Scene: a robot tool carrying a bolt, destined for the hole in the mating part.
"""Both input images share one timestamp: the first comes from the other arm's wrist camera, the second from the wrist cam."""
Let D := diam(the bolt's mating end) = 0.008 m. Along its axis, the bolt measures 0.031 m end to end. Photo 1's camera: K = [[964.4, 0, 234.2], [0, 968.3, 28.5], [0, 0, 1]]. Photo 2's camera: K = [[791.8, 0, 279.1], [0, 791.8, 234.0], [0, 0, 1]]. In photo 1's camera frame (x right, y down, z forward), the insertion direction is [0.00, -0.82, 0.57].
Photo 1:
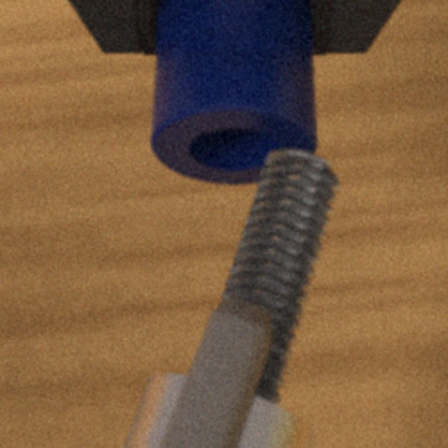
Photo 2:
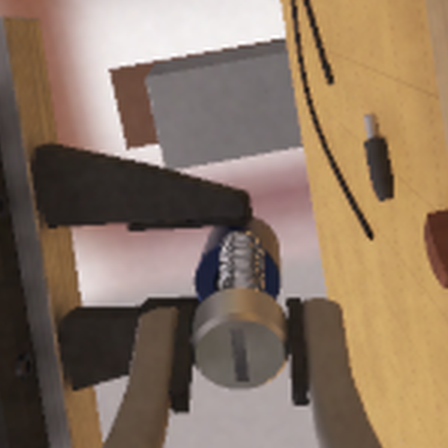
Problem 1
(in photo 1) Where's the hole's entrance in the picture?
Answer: (234, 150)
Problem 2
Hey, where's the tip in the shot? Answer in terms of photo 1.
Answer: (304, 168)
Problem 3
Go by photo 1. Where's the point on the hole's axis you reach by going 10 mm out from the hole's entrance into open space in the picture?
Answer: (233, 247)
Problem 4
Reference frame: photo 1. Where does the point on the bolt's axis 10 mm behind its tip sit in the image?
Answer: (276, 260)
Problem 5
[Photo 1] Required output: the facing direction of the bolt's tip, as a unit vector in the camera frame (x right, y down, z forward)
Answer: [0.30, -0.79, 0.54]
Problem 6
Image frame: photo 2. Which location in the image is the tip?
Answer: (241, 248)
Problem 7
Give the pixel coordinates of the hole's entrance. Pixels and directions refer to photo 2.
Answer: (237, 282)
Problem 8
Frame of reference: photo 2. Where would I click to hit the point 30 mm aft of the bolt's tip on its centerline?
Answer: (240, 350)
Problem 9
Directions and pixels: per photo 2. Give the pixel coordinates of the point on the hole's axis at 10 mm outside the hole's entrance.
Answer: (235, 299)
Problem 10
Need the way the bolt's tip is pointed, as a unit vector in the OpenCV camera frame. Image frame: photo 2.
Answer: [-0.03, -0.51, 0.86]
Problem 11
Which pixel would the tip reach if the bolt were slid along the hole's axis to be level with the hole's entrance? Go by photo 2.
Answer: (241, 246)
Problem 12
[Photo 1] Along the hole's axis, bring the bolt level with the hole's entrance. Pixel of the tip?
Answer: (304, 157)
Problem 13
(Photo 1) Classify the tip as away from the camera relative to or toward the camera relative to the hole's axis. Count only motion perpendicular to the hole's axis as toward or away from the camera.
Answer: Away
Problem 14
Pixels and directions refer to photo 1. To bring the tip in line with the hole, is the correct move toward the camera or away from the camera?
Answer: Toward
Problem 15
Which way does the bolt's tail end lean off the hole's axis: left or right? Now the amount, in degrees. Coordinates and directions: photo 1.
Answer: Left, 17.5 degrees
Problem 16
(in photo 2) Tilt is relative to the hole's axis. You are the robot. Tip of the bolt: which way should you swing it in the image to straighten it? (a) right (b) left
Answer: a
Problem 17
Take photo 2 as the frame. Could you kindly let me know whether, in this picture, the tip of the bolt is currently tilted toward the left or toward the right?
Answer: The tip is tilted toward the left.
